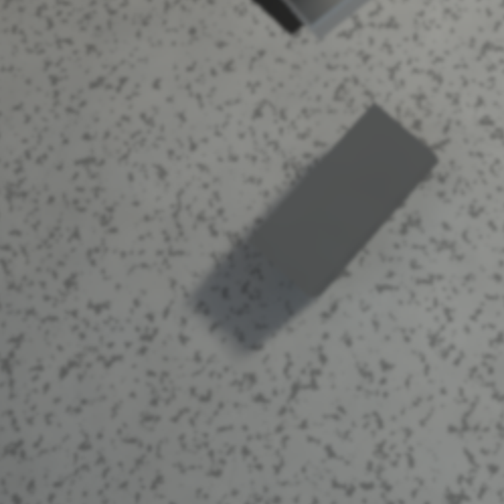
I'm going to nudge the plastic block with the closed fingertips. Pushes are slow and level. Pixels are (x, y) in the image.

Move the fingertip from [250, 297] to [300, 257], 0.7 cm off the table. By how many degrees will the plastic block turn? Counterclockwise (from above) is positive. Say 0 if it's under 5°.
0
